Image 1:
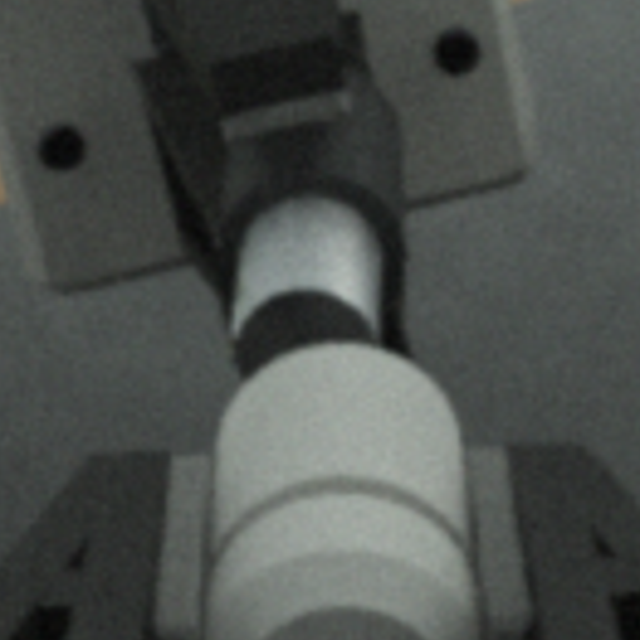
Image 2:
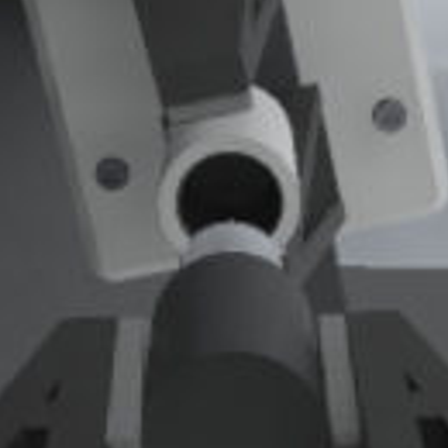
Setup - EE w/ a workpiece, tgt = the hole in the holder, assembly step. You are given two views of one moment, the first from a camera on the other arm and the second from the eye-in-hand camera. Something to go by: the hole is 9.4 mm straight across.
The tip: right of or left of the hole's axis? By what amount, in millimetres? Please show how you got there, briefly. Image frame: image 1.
Tip at [305, 353], hole at [339, 453]
Gap along the axis ≈ 13.8 mm
Pushed straight in, it lands at [304, 459]
Its miss has a component of 34.6 px left
Scale that way ≈ 18.14 px/mm
Offset = 34.6 / 18.14 = 1.9 mm
Answer: 1.9 mm left
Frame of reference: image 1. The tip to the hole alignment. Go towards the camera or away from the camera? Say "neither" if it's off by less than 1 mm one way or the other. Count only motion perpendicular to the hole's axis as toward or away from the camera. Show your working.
Image 1: tip at [305, 353], hole at [339, 453]
Image 2: tip at [230, 271], hole at [229, 203]
Let g be the gap along the axis, d the offset away from image 1's camera, and s the offset to the right in image 1
s ≈ -1.9 mm
In image 1 it looks 6.1 mm out along the axis: 0.47 g - 0.88 d - 0.01 s = 6.1
In image 2 it looks 0.1 mm across the axis (right is positive): -0.97 d - 0.22 s = 0.1
Solving: g = 13.6 mm, d = 0.3 mm
Answer: neither
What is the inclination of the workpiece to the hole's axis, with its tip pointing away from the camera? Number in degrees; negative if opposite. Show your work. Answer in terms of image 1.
Tip at [305, 353]
30 mm back along its center line: [316, 171]
If it were straight, that would be at [307, 174]
The difference has a component of 3.3 px towards the camera
At about 12.87 px/mm, that's 3.3 / 12.87 = 0.3 mm
Its back end leans asin(0.3 / 30) = 1° that way, so its tip points away from the camera
Answer: +1
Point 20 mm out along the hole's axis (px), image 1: [336, 304]
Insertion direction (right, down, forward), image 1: [0.04, 0.35, -0.93]
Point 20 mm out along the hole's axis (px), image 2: [230, 274]
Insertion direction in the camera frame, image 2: [-0.02, -0.24, 0.97]
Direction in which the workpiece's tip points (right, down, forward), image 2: [-0.03, -0.22, 0.97]
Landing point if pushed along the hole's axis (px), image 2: [230, 223]
